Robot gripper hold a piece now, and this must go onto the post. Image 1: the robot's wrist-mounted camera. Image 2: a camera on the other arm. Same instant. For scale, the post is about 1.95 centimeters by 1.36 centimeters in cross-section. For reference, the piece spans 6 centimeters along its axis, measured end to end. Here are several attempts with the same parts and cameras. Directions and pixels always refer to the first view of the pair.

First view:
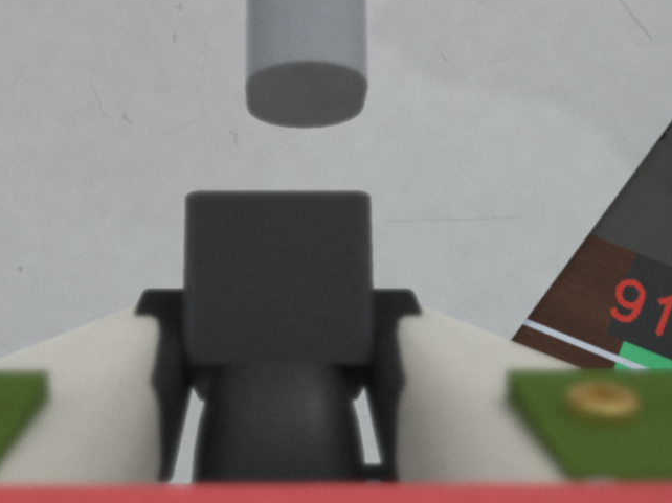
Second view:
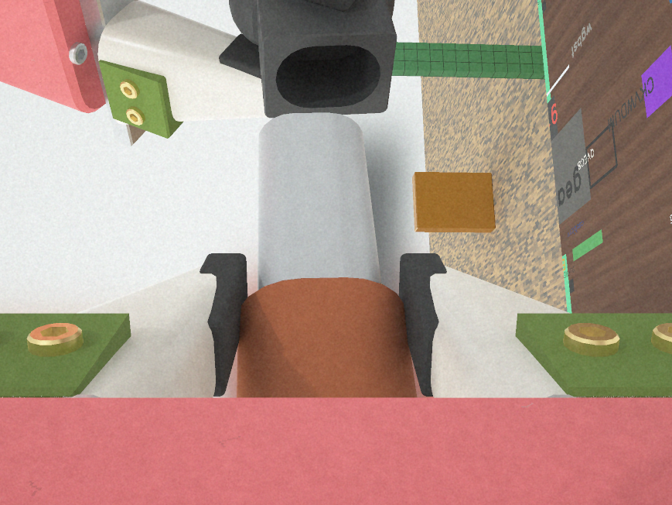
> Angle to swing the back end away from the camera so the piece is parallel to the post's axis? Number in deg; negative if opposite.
3
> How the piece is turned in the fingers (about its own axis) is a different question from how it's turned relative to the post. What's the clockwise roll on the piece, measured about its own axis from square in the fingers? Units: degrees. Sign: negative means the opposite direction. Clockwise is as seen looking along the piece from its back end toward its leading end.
0
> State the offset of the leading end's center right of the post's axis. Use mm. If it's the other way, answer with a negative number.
-3.2
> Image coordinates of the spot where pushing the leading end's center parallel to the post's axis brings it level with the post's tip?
(278, 110)
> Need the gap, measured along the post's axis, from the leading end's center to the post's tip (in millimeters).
14.4

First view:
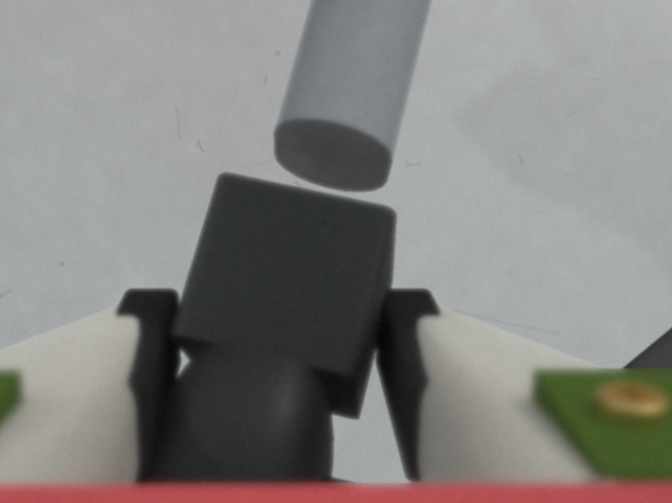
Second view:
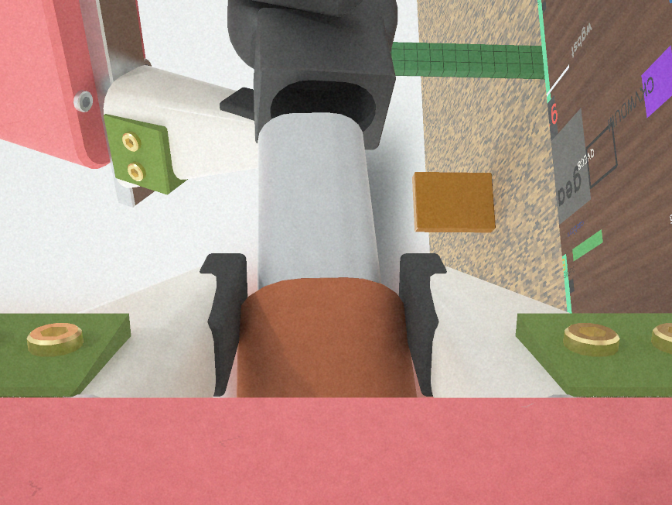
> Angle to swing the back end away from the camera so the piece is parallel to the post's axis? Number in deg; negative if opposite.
1
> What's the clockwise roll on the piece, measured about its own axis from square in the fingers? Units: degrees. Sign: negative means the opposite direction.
-6
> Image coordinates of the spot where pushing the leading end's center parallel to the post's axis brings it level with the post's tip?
(330, 166)
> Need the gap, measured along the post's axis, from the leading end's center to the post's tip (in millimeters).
8.2

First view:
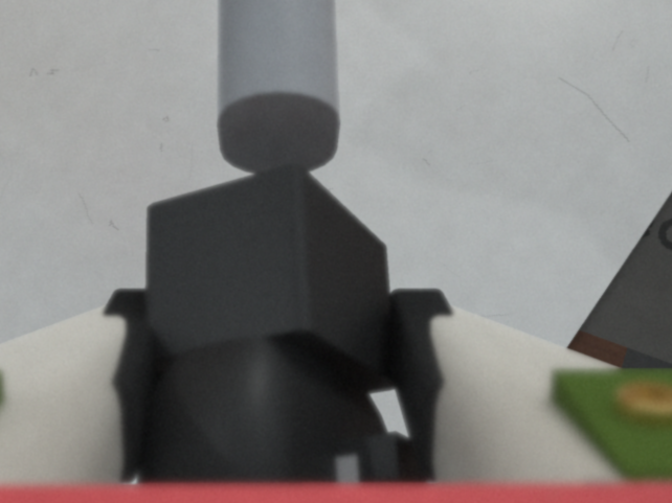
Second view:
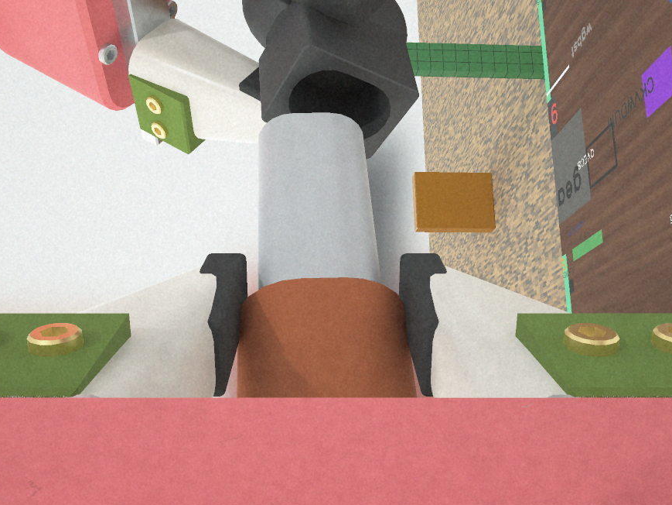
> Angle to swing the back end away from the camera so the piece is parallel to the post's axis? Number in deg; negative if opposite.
2
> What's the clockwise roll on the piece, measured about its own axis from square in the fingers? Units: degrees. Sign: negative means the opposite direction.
-28
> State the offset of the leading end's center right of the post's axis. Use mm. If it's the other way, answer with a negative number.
-0.8
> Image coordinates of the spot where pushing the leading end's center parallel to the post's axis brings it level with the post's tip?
(272, 161)
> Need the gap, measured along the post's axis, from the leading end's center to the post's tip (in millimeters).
8.5

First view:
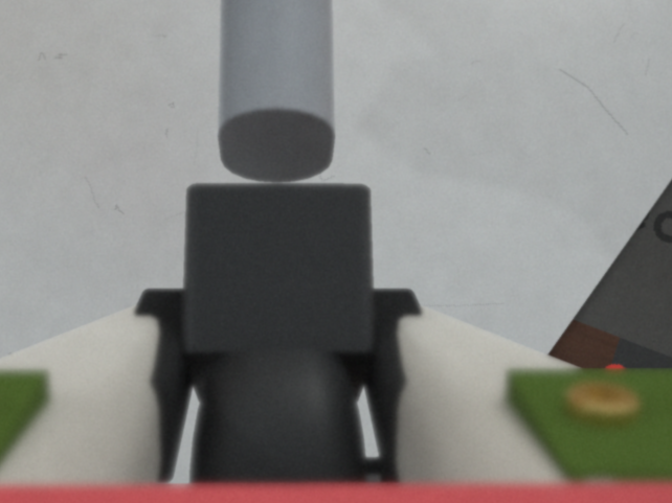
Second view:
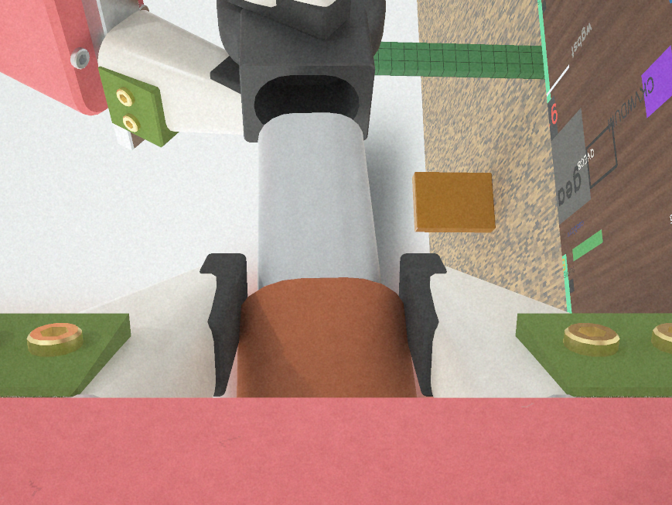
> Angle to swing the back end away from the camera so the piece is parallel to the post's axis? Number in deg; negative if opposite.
0
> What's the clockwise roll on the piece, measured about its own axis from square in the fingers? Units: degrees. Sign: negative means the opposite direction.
0
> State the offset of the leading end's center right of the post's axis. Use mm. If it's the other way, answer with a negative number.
0.3
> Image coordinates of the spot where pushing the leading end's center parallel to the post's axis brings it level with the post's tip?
(278, 147)
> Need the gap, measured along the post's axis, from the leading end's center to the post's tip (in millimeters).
10.3

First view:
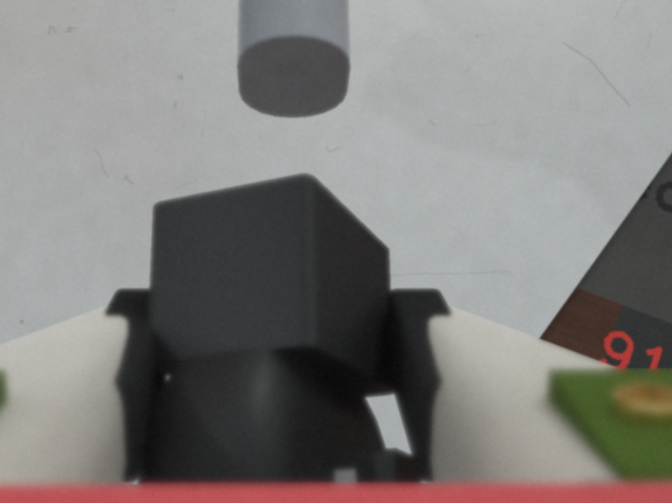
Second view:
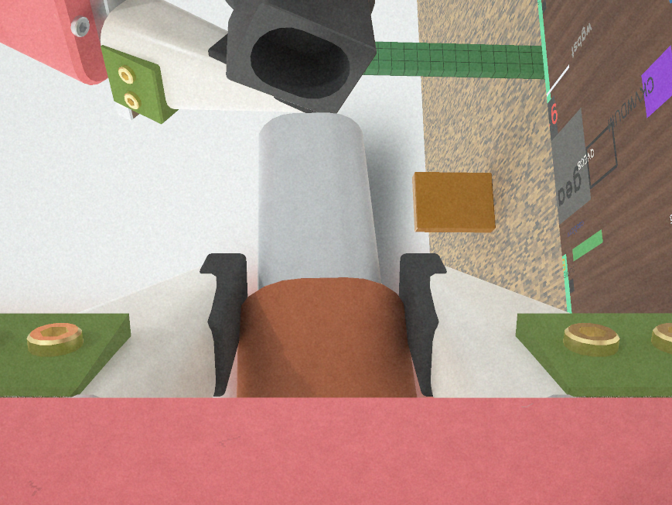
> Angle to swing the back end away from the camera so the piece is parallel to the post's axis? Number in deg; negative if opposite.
0
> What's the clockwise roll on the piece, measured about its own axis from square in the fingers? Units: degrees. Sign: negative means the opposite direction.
-25
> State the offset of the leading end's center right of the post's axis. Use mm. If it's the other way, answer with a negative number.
-1.9
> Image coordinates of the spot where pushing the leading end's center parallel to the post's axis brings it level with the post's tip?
(278, 74)
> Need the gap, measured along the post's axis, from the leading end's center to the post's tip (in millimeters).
20.0
